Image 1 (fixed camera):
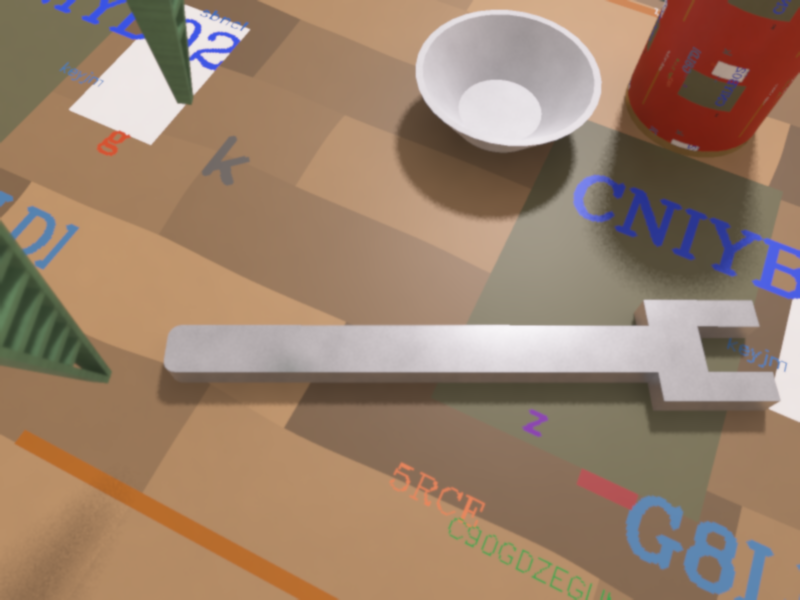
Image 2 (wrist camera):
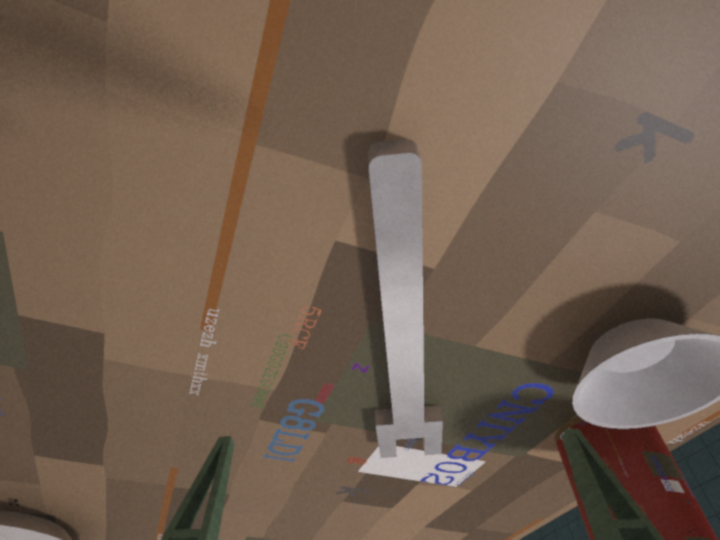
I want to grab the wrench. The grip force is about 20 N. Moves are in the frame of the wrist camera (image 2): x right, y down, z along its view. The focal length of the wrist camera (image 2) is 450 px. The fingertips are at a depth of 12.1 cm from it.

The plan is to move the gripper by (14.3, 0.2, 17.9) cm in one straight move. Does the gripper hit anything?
Yes

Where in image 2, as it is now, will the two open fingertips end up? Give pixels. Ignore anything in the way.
(523, 342) and (656, 339)

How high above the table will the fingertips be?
-0.9 cm
